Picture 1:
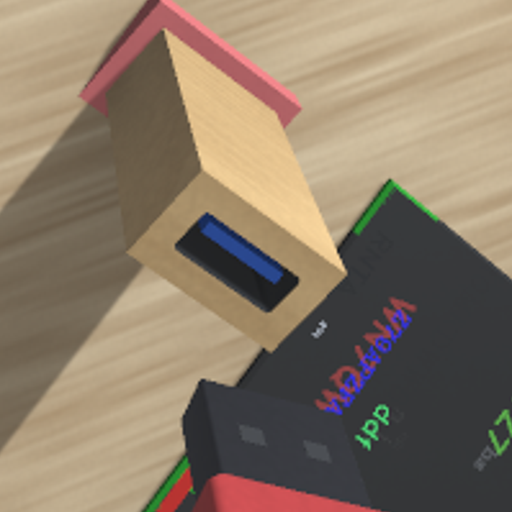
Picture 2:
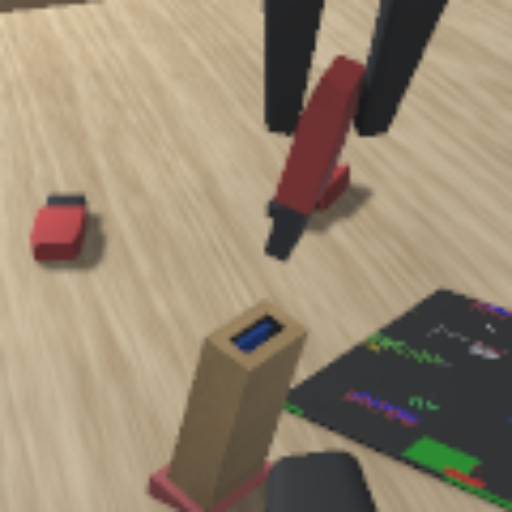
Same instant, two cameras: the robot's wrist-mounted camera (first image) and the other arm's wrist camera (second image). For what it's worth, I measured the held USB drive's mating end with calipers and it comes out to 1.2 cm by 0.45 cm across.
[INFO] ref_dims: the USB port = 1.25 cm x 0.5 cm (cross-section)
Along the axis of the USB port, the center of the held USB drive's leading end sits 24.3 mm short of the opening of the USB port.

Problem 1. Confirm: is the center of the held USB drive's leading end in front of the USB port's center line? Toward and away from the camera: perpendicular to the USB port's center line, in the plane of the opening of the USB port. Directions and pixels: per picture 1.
Yes

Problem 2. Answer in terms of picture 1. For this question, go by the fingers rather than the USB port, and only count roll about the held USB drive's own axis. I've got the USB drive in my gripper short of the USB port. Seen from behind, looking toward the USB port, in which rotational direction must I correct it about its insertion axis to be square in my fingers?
Counter-clockwise

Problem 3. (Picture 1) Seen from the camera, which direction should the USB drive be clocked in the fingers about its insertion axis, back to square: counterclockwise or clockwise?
counterclockwise

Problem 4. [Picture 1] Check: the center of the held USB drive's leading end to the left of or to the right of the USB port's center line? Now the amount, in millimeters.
1.7 mm left

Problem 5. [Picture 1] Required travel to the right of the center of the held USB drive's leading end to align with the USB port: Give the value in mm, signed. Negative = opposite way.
1.7

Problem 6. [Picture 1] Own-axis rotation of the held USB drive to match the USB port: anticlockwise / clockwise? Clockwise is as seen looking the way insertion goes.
Clockwise

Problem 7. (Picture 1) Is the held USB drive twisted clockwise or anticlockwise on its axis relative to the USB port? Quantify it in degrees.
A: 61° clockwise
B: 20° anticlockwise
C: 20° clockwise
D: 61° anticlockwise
B
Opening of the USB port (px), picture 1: [237, 263]
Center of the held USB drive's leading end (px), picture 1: [259, 416]
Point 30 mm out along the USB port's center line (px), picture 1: [297, 468]
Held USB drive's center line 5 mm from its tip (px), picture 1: [271, 460]
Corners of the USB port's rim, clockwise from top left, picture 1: [206, 210], [302, 279], [268, 315], [171, 247]
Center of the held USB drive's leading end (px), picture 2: [284, 242]
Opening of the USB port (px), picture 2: [257, 333]
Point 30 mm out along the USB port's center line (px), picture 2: [294, 211]
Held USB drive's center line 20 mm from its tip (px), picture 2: [315, 153]
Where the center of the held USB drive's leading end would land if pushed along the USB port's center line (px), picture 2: [255, 339]
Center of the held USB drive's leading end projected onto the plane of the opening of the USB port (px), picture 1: [218, 259]
